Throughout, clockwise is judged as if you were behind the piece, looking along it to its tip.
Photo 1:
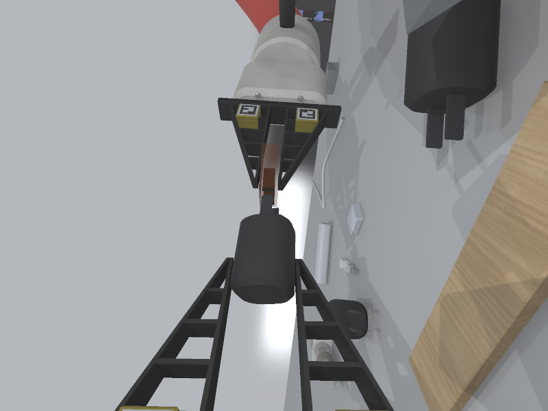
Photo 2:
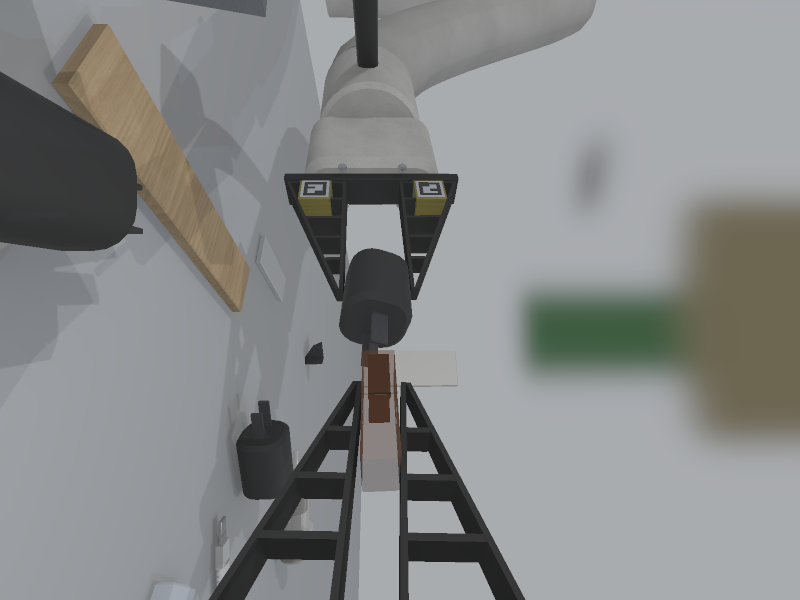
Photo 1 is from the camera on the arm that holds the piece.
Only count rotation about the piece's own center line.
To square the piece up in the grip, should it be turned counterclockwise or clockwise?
clockwise
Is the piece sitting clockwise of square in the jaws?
no
